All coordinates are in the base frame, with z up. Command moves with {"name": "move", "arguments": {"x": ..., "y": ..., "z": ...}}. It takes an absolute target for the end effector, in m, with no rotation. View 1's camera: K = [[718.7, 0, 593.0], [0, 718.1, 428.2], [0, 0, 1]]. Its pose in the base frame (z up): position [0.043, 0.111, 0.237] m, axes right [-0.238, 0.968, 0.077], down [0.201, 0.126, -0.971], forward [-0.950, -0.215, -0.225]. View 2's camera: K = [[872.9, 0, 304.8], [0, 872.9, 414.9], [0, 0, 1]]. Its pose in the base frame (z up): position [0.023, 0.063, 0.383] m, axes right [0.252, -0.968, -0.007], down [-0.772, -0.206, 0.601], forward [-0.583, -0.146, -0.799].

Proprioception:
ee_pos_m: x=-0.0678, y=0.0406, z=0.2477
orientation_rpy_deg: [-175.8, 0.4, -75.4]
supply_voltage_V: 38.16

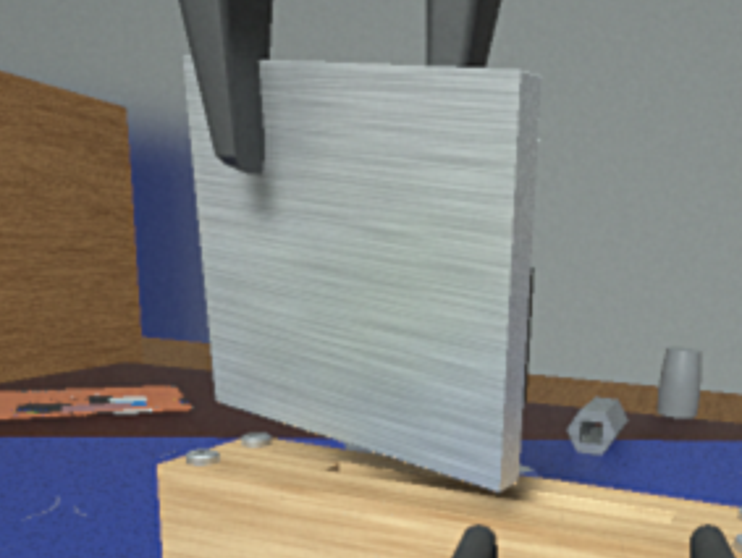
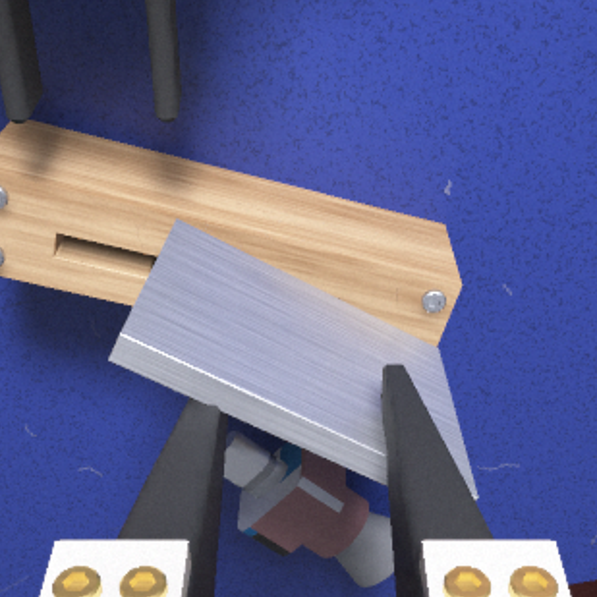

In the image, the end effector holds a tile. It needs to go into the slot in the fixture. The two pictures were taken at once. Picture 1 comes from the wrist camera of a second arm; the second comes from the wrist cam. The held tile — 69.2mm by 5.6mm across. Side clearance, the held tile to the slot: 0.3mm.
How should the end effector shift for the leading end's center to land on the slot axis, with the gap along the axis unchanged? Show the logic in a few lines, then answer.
Now at x=-0.0678, y=0.0406, z=0.2477
Move by x=-0.0069, y=0.0254, z=0.0000
x: -0.0678 - 0.0069 = -0.0747
y: 0.0406 + 0.0254 = 0.0660
z: 0.2477 + 0.0000 = 0.2477
Answer: {"name": "move", "arguments": {"x": -0.0747, "y": 0.0660, "z": 0.2477}}
